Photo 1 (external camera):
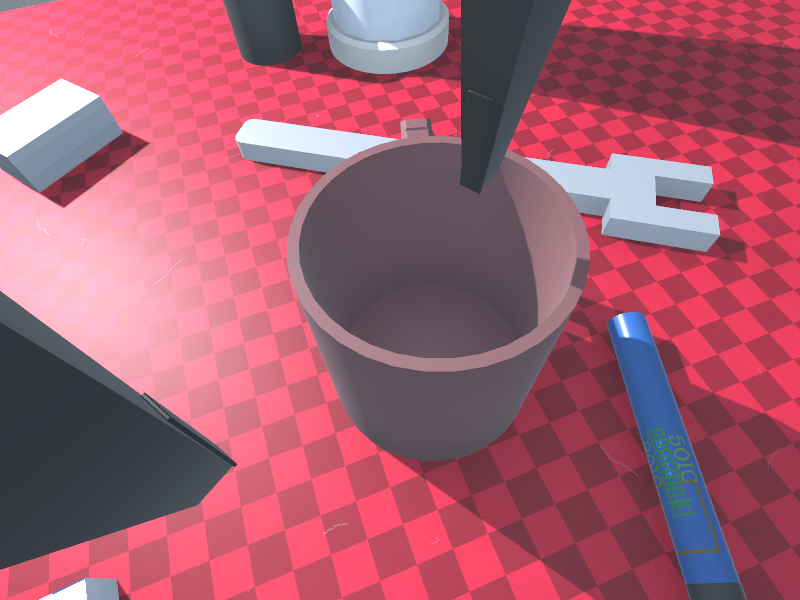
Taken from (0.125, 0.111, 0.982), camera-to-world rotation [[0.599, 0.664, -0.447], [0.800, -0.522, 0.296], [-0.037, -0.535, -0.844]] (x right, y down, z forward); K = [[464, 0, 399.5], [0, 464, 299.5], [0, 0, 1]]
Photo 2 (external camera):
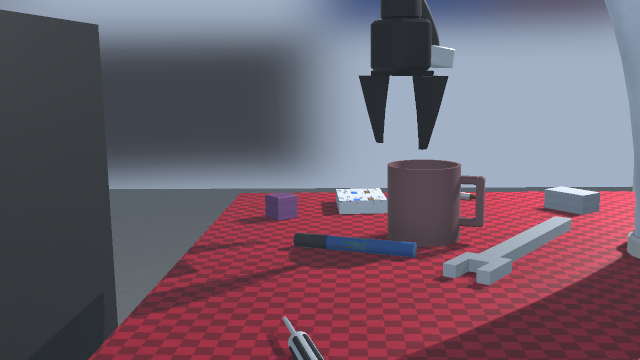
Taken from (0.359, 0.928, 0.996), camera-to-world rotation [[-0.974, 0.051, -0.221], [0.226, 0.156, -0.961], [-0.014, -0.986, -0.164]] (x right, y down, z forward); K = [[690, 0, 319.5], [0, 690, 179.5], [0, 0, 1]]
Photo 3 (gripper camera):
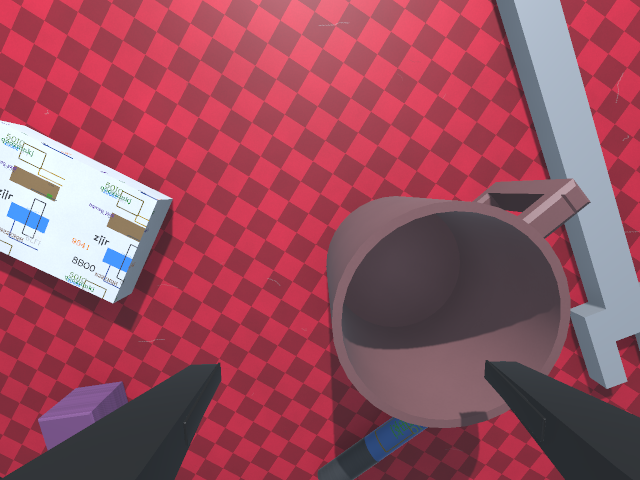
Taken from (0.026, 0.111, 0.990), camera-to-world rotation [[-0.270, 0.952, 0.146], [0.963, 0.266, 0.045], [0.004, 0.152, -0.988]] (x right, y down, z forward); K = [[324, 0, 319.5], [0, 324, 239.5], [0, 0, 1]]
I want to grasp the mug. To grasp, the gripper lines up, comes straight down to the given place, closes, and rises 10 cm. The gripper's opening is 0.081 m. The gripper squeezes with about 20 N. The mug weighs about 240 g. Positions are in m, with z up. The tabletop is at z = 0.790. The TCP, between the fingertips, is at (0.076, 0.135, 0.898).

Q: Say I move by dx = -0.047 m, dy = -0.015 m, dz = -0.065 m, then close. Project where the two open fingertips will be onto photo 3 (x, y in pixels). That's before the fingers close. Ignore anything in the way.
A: (253, 202) and (422, 200)

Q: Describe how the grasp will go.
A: A finger hits the mug on the way in.

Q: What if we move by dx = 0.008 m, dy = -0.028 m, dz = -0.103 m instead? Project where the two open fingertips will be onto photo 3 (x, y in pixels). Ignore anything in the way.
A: (223, 280) and (354, 279)

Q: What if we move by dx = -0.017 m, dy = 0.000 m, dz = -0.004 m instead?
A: (237, 313) and (496, 311)
